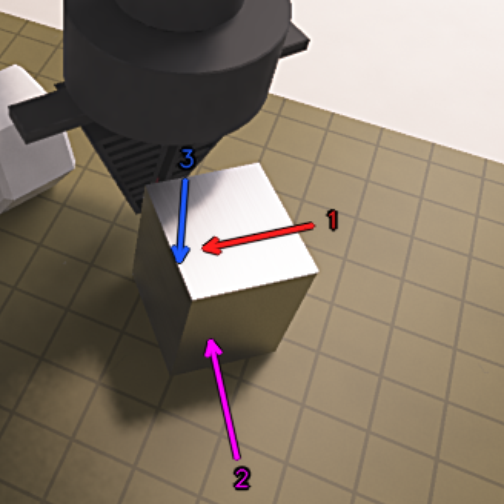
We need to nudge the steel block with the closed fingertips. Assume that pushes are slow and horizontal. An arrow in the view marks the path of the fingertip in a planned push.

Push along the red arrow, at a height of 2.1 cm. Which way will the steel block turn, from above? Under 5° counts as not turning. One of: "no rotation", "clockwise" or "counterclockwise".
counterclockwise

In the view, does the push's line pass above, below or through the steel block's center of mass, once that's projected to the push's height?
Above it

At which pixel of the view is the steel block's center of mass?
[213, 272]

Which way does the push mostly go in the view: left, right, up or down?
left
